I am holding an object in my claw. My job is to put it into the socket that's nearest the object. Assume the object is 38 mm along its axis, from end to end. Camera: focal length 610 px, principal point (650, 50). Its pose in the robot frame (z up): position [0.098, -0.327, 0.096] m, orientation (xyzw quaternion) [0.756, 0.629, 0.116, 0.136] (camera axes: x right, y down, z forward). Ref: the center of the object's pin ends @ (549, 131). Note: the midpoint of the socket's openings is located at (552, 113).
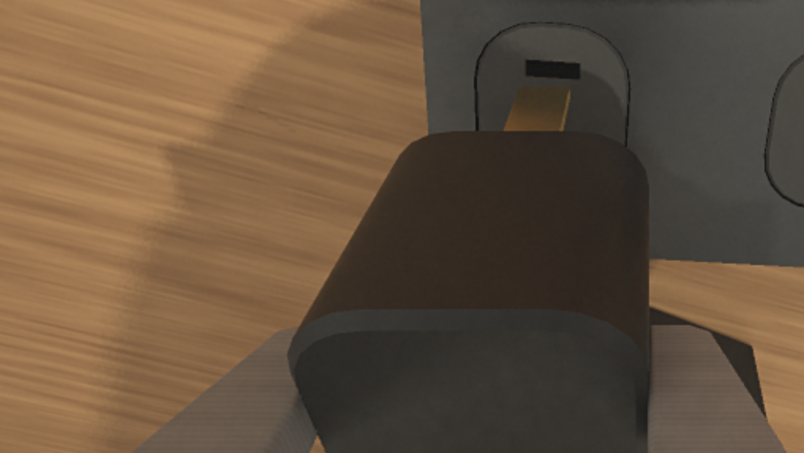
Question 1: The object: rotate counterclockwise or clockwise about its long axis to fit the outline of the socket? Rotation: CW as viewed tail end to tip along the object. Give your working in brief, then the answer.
Across its tip, its midline runs from (525, 131) to (573, 131)
Matched to the socket, that would run from (525, 130) to (573, 133)
So it's rolled about 4° counterclockwise
Final answer: Clockwise

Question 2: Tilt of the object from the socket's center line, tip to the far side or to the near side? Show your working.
If it were straight, the object would be seen about 29° from end-on
It's seen about 37° from end-on
Its tail end leans 37 - 29 = 8° to the far side, so its tip points to the near side
Final answer: Near side

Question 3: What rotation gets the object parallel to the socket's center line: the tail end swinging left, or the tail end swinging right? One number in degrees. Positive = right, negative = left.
-2

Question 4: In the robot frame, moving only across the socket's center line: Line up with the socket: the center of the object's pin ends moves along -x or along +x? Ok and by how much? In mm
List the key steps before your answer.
Move right ≈ -0.4 mm, along [0.49, 0.87, 0.00]
Move to the far side ≈ -1.3 mm, along [0.87, -0.49, 0.00]
x: -0.4 × 0.49 + -1.3 × 0.87 = -1.3 mm
Final answer: -x, 1.3 mm

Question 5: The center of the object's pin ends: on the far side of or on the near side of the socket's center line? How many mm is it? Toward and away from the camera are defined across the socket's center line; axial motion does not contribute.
Far side, 1.3 mm

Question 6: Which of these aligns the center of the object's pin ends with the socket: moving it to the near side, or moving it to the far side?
Near side

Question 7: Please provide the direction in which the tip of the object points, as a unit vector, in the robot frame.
[-0.13, 0.03, -0.99]

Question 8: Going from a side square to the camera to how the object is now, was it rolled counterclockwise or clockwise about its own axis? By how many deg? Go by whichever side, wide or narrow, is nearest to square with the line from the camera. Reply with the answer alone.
Counterclockwise, 16 degrees

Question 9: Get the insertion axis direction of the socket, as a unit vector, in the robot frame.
[0.00, 0.00, -1.00]

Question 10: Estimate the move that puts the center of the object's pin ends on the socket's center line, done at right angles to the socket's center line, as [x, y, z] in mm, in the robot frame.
[-1.3, 0.3, 0.0]
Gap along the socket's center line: 2.8 mm
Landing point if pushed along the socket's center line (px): (552, 121)
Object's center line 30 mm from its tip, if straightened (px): (495, 299)
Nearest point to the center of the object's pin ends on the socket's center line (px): (548, 122)
